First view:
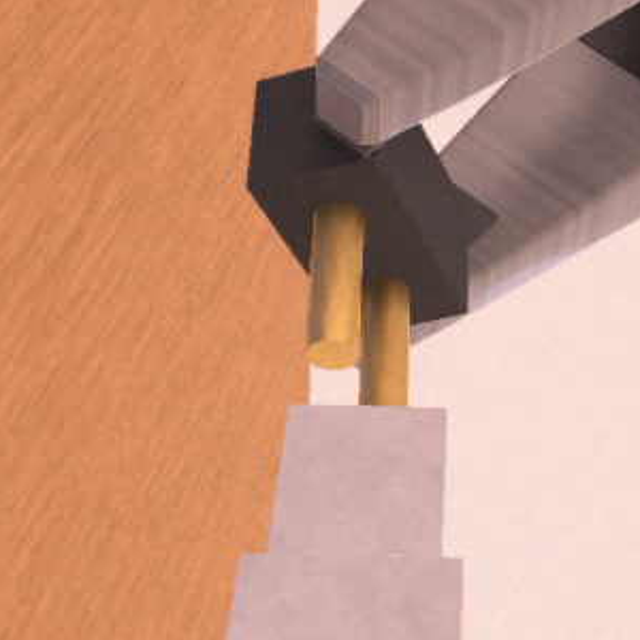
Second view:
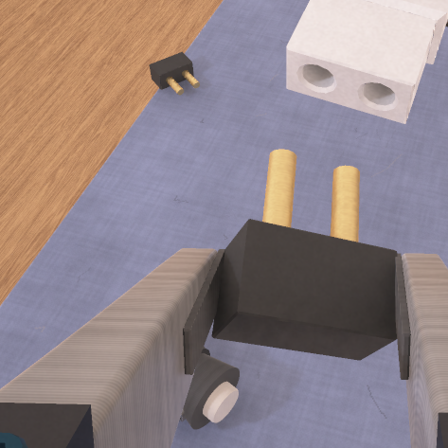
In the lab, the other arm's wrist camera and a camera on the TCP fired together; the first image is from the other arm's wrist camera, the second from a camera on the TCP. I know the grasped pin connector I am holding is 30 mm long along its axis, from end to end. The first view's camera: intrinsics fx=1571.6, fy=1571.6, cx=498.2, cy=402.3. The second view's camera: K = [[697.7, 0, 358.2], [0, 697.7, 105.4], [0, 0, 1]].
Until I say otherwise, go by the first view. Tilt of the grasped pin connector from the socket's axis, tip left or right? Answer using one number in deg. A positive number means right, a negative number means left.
3
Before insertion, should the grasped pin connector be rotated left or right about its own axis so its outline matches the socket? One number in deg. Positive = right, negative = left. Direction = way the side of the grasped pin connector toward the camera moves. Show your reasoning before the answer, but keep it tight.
Across its tip, its midline runs from (336, 395) to (381, 386)
Matched to the socket, that would run from (334, 390) to (382, 391)
So it's rolled about 21° left
Answer: 21
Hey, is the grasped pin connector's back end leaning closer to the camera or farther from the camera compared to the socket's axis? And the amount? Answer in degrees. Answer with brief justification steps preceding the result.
Tip at (358, 391)
20 mm back along its center line: (364, 224)
If it were straight, that would be at (371, 265)
The difference has a component of 45.2 px closer to the camera
At about 8.24 px/mm, that's 45.2 / 8.24 = 5.5 mm
Its back end leans asin(5.5 / 20) = 16° that way, so its tip points farther from the camera
Answer: Closer, 16 deg
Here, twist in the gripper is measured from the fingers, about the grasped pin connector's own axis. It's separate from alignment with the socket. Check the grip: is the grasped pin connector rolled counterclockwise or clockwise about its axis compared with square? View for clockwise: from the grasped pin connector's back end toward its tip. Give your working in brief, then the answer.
Across its tip, its midline runs from (336, 395) to (381, 386)
Square in the fingers, that would run from (333, 390) to (382, 392)
So it's rolled about 25° clockwise
Answer: Clockwise
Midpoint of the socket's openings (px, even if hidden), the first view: (371, 514)
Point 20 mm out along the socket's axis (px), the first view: (384, 365)
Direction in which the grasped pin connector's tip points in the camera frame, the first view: [0.02, 0.83, -0.56]
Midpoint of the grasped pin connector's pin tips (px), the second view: (315, 164)
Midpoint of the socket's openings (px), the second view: (347, 87)
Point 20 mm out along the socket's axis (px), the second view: (311, 174)
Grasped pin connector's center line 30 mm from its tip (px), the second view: (304, 336)
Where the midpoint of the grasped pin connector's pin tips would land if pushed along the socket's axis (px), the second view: (344, 94)
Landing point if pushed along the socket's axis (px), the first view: (345, 517)
